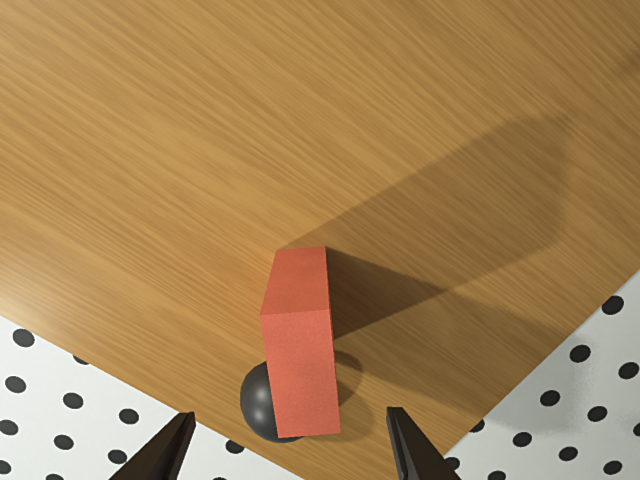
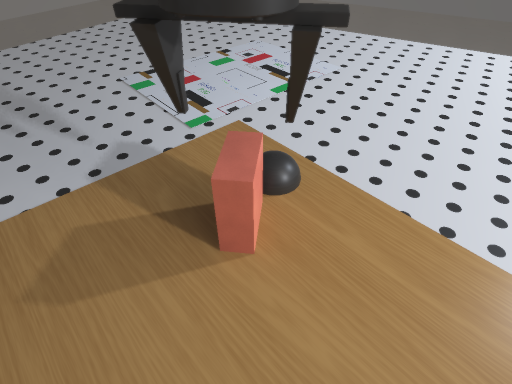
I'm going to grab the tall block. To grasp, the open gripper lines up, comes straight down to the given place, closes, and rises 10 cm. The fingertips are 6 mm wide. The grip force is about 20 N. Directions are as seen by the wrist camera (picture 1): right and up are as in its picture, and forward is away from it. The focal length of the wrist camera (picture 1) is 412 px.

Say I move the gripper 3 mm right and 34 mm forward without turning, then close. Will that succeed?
No
